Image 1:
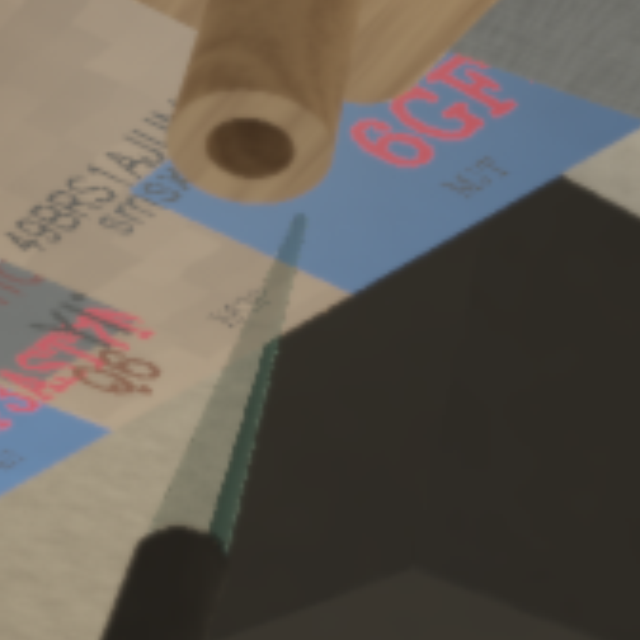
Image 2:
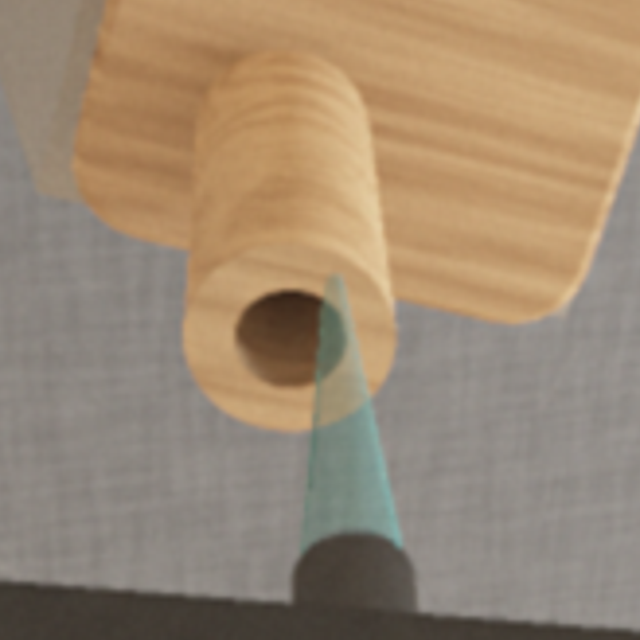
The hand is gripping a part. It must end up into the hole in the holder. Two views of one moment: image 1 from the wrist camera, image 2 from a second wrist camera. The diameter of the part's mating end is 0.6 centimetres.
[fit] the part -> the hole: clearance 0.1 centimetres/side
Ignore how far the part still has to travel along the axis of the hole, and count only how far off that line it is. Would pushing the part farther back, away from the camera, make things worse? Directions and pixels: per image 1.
Yes
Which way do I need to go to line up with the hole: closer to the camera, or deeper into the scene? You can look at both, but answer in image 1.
Closer to the camera.
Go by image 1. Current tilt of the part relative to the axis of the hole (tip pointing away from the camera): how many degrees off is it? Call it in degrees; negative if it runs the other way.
+1
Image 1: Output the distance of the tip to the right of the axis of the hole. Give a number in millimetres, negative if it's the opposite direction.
+6
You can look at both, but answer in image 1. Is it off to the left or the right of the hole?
right
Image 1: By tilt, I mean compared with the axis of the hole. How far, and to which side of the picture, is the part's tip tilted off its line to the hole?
6° to the right
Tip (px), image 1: (301, 217)
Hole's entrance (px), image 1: (250, 148)
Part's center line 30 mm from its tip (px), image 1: (191, 531)
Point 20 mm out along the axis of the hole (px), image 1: (202, 341)
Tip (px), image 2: (334, 281)
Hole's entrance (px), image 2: (290, 339)
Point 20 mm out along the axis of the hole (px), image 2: (295, 481)
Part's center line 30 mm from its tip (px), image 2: (351, 556)
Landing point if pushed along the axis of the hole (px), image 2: (332, 259)
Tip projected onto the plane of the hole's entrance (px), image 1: (307, 186)
